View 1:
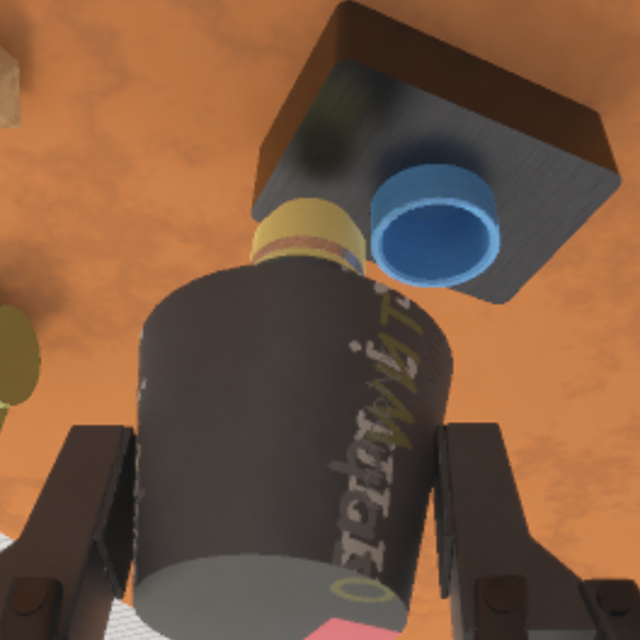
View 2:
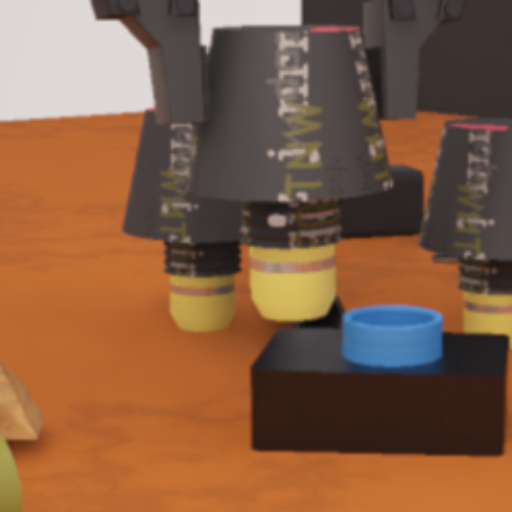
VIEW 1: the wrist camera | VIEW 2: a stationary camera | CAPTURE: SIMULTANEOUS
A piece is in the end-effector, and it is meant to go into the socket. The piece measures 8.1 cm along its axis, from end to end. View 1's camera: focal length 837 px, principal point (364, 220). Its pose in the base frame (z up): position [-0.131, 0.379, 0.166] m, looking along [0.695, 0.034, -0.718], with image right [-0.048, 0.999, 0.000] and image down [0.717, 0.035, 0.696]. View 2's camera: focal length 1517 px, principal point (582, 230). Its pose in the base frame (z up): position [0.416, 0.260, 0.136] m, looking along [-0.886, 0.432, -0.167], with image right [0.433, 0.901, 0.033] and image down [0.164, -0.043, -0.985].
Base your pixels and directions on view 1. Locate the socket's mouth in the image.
(435, 246)
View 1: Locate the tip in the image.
(311, 229)
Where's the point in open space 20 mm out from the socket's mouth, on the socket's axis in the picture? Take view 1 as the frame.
(441, 315)
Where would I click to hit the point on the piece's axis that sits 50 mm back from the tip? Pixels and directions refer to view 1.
(290, 430)
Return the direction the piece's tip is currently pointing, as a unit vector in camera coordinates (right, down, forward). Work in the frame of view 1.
[0.03, -0.69, 0.72]
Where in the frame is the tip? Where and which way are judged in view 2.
(294, 312)
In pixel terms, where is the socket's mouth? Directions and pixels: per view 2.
(392, 316)
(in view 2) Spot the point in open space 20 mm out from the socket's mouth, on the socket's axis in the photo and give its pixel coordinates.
(393, 248)
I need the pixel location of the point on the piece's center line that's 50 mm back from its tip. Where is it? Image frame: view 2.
(289, 139)
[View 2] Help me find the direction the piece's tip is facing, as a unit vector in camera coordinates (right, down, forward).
[-0.01, 0.98, 0.18]
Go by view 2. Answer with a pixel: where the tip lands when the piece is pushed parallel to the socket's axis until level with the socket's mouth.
(294, 318)
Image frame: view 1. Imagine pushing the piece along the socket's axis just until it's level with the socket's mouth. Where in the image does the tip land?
(311, 224)
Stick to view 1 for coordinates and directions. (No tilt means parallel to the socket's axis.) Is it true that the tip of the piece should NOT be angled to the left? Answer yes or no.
no
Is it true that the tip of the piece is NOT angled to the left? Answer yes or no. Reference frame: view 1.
yes
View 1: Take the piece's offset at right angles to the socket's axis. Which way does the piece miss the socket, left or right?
left
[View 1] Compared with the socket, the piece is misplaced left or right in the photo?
Left
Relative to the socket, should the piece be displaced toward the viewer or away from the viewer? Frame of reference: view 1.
Away from the viewer
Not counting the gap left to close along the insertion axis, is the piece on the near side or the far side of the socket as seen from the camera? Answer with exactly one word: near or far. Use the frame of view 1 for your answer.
near
